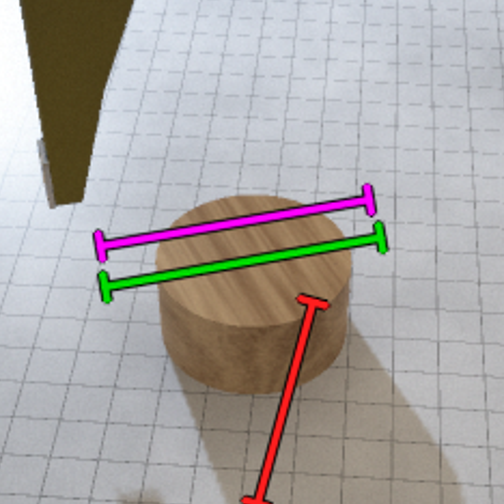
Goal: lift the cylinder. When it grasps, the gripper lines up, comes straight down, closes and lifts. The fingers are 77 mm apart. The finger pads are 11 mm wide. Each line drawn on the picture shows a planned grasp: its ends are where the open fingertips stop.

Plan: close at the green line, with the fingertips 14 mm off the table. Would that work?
Yes.
